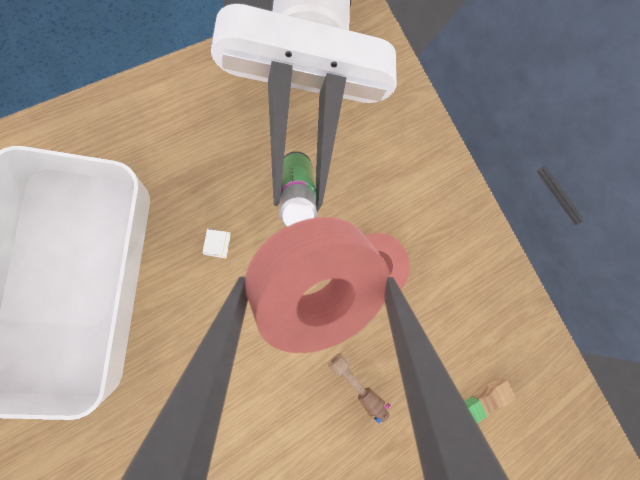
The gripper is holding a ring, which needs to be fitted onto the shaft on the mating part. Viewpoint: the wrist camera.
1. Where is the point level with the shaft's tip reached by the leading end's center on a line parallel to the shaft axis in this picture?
[304, 204]

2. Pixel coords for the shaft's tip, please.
[298, 216]

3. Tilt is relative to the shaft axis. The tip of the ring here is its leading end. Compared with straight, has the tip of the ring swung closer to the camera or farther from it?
closer

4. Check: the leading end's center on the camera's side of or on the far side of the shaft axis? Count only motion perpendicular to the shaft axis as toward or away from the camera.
Camera's side

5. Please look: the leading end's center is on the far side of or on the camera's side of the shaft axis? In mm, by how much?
8 mm to the camera's side

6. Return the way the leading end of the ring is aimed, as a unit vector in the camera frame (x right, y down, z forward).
[-0.36, -0.56, 0.75]

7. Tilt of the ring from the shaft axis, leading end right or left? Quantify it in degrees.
17° left

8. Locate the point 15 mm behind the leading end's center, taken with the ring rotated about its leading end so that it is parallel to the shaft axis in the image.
[311, 292]

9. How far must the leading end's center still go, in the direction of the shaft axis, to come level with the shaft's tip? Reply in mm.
74 mm

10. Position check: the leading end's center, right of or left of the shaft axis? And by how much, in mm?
4 mm right

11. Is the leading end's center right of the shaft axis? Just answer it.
Yes

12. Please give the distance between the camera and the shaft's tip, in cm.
24.9 cm

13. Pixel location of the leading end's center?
[309, 272]

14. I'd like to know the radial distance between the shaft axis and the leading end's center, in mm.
9
